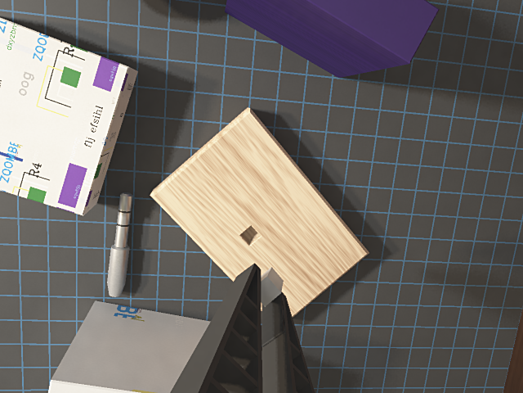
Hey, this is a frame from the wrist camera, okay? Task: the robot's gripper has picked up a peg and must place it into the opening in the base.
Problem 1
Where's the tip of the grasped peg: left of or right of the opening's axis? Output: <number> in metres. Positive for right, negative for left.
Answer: 0.002
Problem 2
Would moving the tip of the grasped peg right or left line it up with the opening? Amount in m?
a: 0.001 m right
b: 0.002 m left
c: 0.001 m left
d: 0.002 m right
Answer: b
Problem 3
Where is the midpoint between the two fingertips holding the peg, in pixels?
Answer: (261, 286)
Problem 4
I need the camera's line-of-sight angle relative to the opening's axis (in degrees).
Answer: 19 degrees
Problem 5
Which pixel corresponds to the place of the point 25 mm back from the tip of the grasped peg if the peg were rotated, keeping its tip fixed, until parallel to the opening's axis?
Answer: (282, 310)
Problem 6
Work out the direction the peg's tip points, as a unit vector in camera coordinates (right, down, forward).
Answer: [0.08, 0.05, 1.00]
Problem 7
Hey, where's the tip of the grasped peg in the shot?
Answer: (270, 279)
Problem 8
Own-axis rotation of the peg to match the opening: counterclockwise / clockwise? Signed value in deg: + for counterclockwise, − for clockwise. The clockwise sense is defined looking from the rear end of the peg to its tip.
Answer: 0
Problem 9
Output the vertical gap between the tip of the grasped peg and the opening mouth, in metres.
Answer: 0.061 m
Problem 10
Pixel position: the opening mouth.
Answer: (250, 235)
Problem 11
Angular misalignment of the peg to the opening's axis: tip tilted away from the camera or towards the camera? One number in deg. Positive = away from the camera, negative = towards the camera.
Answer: 18
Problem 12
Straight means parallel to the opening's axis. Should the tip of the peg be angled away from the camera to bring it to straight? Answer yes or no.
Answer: no
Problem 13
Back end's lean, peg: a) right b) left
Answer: b
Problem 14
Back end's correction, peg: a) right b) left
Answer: a
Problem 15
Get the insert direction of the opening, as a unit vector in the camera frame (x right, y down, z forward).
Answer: [-0.13, -0.21, 0.97]
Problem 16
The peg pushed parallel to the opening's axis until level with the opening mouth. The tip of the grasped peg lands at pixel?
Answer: (253, 232)
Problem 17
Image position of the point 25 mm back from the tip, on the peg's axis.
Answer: (266, 290)
